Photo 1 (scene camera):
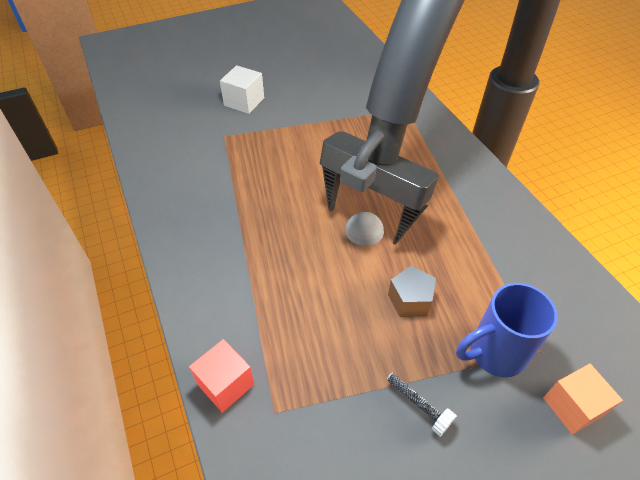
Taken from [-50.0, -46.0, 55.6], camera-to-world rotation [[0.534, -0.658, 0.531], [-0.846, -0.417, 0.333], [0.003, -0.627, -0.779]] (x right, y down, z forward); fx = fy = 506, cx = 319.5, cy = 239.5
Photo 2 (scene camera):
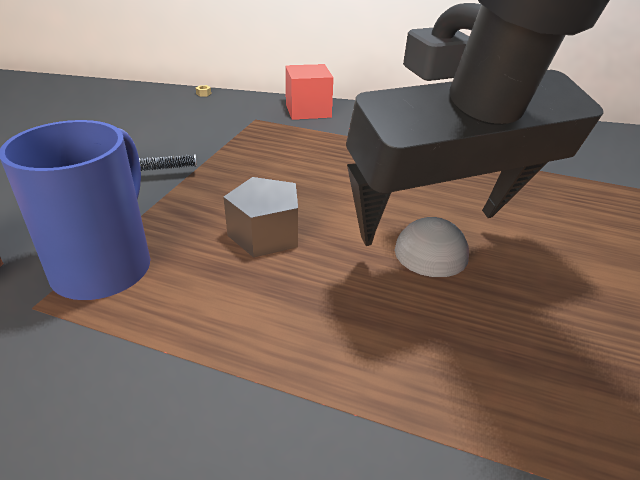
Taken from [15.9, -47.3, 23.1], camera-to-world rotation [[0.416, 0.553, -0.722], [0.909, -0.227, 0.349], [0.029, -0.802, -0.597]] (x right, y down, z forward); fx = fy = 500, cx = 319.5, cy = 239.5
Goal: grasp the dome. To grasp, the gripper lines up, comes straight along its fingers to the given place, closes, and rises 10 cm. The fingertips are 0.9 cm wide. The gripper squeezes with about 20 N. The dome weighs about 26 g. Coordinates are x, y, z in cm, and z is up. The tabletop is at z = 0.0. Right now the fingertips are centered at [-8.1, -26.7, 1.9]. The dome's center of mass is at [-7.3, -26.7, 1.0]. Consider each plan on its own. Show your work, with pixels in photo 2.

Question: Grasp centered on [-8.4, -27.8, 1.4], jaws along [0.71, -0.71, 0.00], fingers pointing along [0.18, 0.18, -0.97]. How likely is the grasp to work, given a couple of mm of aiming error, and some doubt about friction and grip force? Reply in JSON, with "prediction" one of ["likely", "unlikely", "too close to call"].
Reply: Open fingertips: [398, 274] and [426, 201]
Their height above the table: 1.4 cm
Way in: clear.
The fingers overlap it by 0.9 cm from their tips.
They meet a corner or a slope.
That's too steep for friction to hold.
Answer: {"prediction": "unlikely"}

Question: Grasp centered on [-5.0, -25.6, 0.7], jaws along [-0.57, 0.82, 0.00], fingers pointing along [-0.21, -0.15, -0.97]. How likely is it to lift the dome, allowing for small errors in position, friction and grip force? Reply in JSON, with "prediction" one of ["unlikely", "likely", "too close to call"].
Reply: Open fingertips: [440, 301] and [483, 226]
Their height above the table: 0.7 cm
Way in: clear.
The fingers overlap it by 0.7 cm from their tips.
They meet a corner or a slope.
That's too steep for friction to hold.
Answer: {"prediction": "unlikely"}

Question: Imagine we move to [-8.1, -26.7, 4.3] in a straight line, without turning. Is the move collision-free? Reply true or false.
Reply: Path of the gripper's tip: [429, 226] to [434, 199]
Height above the table: 1.9 cm to 4.3 cm
Nothing is in the way.
Answer: true
